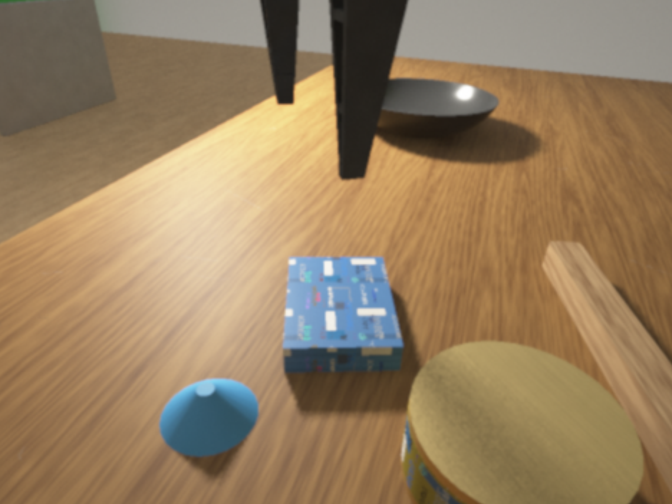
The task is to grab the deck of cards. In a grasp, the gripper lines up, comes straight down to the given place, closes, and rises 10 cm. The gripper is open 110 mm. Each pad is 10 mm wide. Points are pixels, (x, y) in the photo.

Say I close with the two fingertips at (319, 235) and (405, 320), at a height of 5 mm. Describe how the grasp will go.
It slips out as the fingers close.
